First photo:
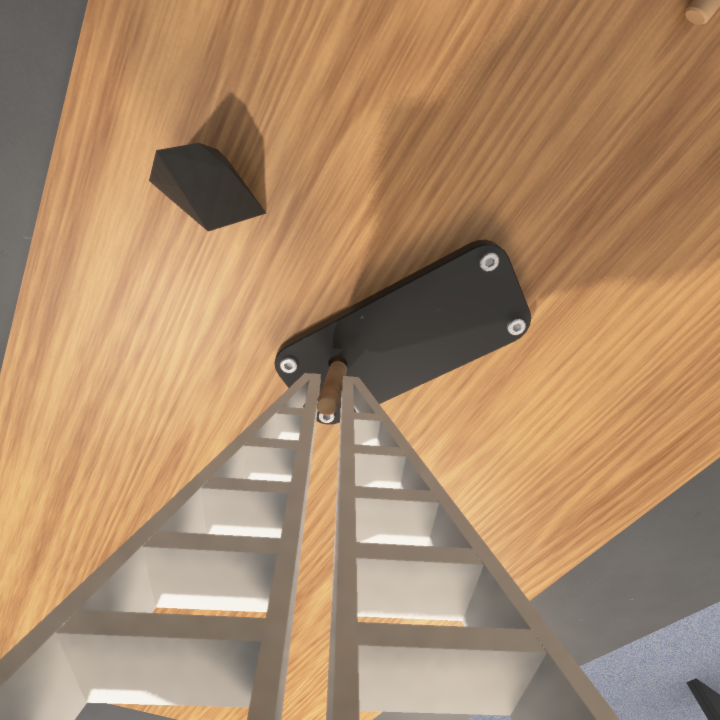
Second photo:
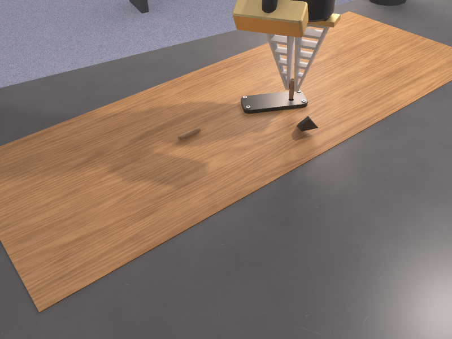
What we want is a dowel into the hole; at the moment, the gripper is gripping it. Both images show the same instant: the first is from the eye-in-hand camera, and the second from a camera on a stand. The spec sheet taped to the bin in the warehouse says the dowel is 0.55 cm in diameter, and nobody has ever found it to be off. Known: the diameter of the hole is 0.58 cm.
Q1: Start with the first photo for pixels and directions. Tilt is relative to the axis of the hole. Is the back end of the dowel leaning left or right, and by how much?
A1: Left, 5°

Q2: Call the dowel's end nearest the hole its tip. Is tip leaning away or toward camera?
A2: away

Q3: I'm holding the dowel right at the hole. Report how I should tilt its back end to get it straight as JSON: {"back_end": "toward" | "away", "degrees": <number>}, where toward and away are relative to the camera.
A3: {"back_end": "away", "degrees": 10}

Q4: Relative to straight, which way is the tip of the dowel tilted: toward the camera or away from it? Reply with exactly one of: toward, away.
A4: away
